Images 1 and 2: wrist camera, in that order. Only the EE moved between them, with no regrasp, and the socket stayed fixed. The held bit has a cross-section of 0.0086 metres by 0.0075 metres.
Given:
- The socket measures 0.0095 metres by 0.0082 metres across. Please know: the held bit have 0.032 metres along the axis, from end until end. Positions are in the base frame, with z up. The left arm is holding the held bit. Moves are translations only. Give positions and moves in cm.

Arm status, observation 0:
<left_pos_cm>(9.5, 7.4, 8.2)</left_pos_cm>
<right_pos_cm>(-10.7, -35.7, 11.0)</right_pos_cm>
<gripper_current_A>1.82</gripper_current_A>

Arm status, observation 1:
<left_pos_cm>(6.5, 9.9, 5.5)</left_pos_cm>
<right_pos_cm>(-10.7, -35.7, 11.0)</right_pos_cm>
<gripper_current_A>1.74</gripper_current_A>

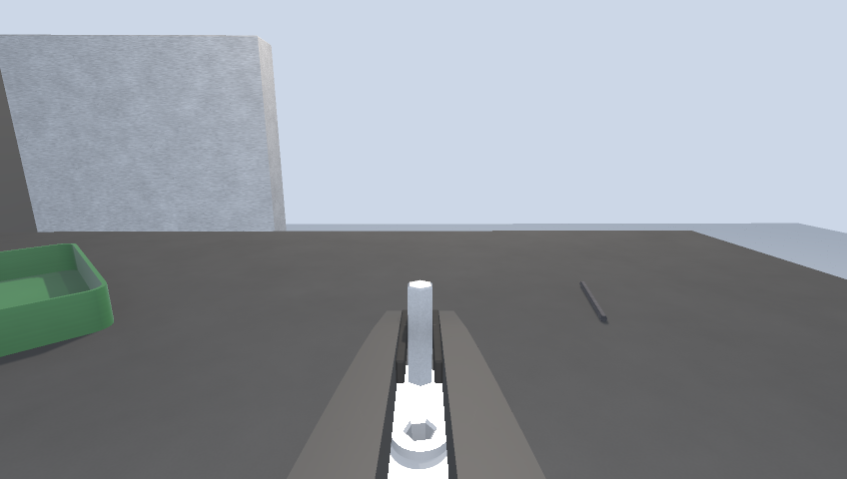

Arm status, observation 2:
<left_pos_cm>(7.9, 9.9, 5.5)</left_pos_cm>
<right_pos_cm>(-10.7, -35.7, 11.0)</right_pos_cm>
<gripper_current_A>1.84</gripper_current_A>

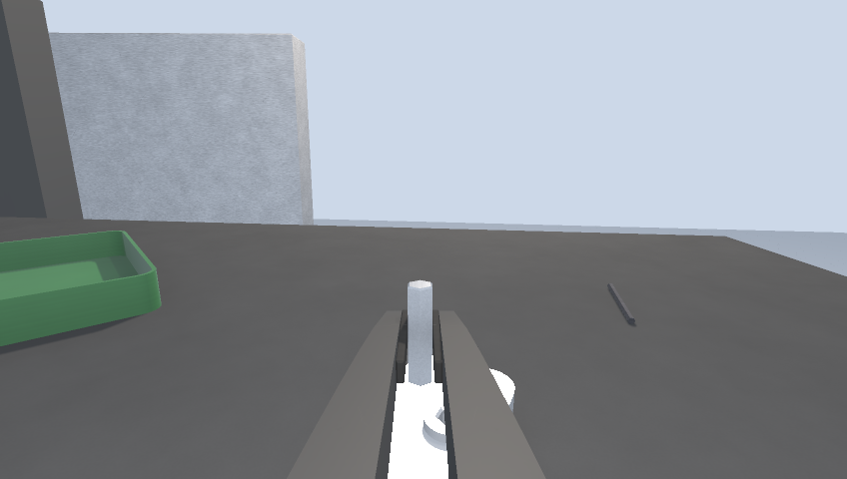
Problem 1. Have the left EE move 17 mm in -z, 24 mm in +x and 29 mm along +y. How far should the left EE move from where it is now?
(2.4, 2.9, -1.7)

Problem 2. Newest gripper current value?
1.84 A
